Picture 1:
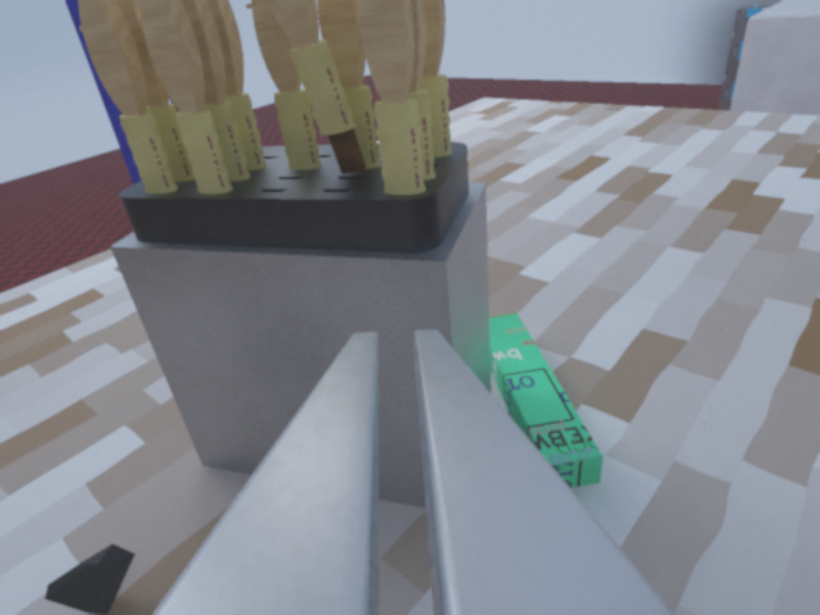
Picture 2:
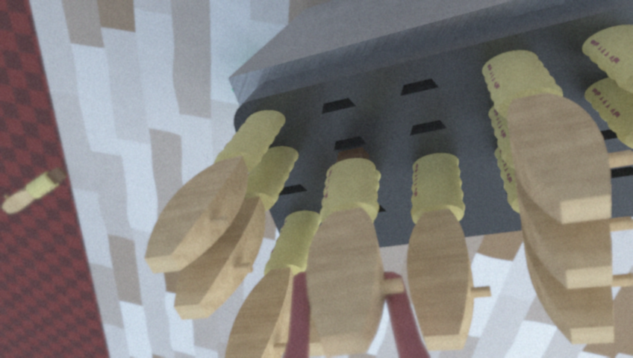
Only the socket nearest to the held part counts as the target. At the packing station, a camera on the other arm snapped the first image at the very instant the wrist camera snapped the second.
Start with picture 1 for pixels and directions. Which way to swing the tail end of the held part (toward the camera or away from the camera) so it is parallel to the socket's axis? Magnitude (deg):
Away, 2°
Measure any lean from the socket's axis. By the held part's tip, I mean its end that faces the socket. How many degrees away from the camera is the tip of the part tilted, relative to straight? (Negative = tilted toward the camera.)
2°
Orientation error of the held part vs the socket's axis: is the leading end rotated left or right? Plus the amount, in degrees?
Right, 10°
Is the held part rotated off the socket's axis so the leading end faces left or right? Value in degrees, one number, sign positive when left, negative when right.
-10
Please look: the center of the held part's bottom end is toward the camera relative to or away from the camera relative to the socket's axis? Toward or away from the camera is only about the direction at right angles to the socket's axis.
Away
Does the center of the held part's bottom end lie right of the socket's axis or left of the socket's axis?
Right
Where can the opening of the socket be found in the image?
(350, 177)
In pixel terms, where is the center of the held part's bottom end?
(352, 171)
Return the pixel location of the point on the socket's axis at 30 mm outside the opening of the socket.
(335, 85)
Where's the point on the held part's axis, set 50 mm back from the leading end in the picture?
(298, 16)
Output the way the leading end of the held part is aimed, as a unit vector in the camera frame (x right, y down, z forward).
[0.28, 0.78, 0.55]
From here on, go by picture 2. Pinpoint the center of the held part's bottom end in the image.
(351, 153)
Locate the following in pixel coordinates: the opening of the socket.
(348, 143)
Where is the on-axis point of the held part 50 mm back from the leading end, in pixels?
(348, 235)
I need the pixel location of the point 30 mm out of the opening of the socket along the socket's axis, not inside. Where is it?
(332, 196)
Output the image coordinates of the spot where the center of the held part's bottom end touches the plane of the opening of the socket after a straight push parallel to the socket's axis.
(352, 151)
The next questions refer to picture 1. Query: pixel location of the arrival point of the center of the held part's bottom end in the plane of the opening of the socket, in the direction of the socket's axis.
(353, 174)
